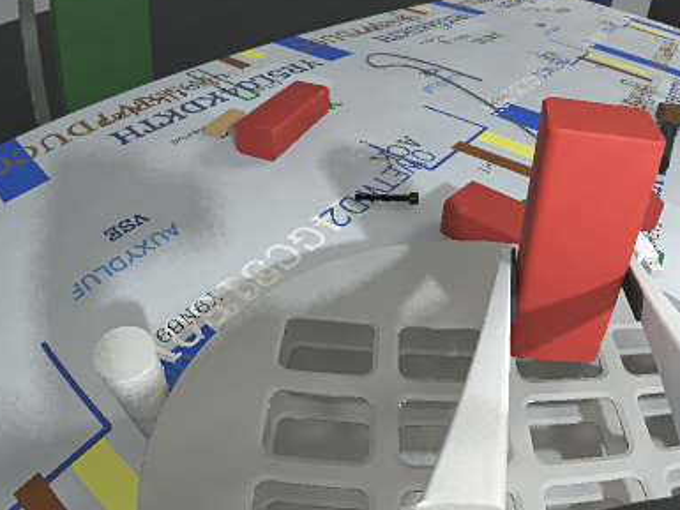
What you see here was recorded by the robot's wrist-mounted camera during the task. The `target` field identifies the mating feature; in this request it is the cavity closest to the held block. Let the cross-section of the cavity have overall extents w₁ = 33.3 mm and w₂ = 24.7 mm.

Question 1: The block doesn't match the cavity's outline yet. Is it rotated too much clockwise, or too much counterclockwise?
It's rotated too much clockwise.
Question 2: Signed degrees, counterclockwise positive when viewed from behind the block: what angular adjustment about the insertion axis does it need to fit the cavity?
+9
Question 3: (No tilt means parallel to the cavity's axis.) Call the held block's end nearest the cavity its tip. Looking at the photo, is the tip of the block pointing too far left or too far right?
It's pointing too far right.
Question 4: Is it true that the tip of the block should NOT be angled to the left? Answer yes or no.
no
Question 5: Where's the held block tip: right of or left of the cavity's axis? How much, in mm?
4 mm left
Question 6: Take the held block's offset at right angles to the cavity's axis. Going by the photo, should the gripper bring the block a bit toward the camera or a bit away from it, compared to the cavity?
A bit away from the camera, 2 mm.
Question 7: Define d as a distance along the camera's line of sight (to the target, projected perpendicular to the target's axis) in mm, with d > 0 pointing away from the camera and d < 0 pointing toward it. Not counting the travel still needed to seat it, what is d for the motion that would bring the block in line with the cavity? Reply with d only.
2
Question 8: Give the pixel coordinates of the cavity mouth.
[557, 351]
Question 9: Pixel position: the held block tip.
[550, 337]
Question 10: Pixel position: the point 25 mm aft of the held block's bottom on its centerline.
[563, 287]
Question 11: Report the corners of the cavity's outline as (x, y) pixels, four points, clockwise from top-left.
[509, 327], [589, 327], [606, 375], [519, 378]
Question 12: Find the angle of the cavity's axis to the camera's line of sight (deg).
43
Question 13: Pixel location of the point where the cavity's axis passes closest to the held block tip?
[562, 337]
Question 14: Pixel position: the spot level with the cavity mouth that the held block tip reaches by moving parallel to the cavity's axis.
[545, 351]
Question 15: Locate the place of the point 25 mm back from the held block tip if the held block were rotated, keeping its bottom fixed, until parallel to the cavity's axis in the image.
[567, 287]
